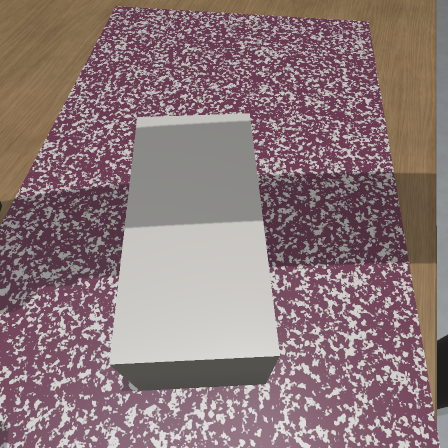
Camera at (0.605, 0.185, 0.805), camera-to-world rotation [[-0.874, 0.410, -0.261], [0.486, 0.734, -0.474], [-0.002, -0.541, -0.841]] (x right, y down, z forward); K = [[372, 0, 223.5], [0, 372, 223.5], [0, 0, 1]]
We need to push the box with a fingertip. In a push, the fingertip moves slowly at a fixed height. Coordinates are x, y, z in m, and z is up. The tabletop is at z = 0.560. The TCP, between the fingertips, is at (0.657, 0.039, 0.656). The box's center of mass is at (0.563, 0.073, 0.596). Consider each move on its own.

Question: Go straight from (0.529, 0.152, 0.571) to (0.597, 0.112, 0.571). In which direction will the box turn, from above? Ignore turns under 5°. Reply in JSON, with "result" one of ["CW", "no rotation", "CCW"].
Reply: {"result": "CW"}

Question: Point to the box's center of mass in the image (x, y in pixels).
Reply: (198, 243)

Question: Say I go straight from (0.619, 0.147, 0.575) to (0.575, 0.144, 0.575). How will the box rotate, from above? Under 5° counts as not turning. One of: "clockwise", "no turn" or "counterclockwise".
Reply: counterclockwise

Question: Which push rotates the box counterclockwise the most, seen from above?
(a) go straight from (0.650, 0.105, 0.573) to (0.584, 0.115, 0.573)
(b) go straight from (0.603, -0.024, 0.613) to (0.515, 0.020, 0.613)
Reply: (a)

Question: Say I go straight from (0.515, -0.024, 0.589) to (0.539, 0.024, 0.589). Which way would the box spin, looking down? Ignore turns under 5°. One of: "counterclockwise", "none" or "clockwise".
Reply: none

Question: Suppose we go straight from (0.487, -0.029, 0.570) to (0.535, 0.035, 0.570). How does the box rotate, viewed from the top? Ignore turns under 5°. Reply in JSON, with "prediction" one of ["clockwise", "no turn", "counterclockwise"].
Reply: {"prediction": "no turn"}

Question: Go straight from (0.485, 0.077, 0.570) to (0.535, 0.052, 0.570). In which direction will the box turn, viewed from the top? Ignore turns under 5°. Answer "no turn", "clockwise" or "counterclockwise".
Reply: counterclockwise
